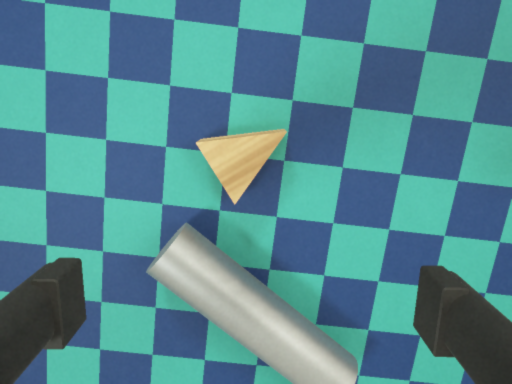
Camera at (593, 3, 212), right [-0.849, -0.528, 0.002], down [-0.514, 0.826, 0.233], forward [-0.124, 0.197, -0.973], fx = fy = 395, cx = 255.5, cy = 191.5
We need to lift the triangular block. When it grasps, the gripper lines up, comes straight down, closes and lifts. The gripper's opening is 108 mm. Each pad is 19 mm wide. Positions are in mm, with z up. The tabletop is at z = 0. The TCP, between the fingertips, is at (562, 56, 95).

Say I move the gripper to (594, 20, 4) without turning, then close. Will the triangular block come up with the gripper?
Yes

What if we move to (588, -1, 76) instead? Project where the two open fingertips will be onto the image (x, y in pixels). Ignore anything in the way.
(112, 89) and (434, 97)

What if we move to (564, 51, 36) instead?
(137, 219) and (368, 224)
